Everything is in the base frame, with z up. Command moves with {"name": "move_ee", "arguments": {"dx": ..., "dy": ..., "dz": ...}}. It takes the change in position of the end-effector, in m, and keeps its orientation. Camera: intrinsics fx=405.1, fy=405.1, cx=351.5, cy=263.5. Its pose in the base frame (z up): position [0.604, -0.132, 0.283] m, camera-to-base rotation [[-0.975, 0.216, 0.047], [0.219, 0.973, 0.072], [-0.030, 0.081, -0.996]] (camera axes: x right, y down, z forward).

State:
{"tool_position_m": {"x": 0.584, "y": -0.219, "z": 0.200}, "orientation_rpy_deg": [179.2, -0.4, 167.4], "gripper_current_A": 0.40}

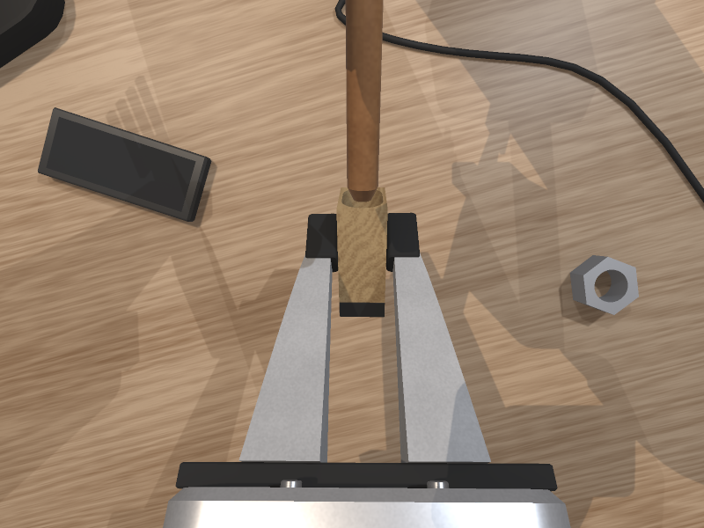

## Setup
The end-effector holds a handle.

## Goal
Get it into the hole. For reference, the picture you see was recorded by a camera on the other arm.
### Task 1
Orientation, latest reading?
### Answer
[179.2, -0.4, 167.4]
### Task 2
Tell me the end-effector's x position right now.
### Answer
0.584
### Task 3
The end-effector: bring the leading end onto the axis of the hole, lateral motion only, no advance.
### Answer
{"name": "move_ee", "arguments": {"dx": -0.002, "dy": -0.012, "dz": -0.029}}
